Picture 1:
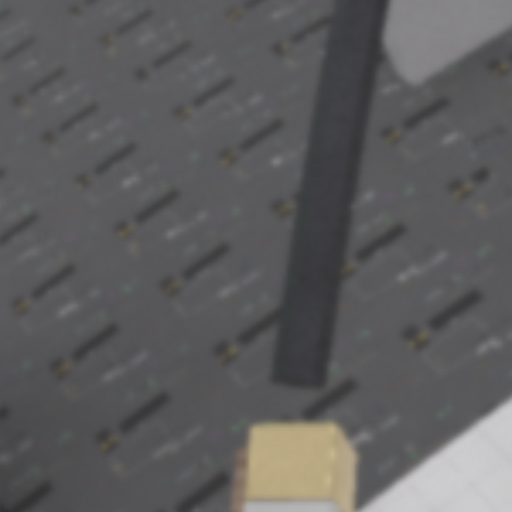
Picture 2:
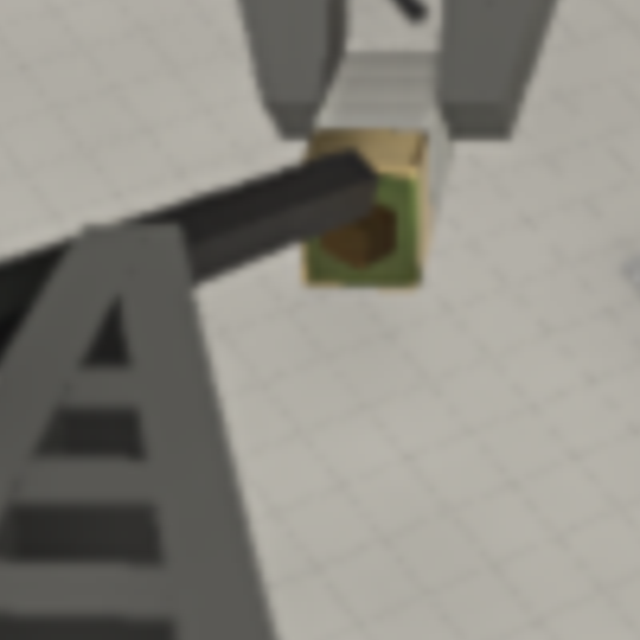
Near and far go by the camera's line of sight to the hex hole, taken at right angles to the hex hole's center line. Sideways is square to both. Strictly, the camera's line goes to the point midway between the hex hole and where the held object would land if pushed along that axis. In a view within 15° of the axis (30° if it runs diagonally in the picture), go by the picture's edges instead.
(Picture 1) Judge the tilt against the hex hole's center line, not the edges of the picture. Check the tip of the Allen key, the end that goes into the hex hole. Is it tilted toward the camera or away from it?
Away from it
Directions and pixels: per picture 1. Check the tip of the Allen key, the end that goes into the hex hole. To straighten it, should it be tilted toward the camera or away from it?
Toward the camera
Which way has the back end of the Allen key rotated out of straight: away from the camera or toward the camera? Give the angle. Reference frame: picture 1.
Toward the camera, 18.1°
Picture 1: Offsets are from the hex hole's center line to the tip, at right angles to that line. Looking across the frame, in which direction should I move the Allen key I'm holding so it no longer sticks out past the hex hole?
To the right.
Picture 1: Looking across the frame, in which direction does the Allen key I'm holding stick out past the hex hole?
To the left.
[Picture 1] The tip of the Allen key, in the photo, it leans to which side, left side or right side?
left
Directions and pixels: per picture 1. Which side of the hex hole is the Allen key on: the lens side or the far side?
the lens side
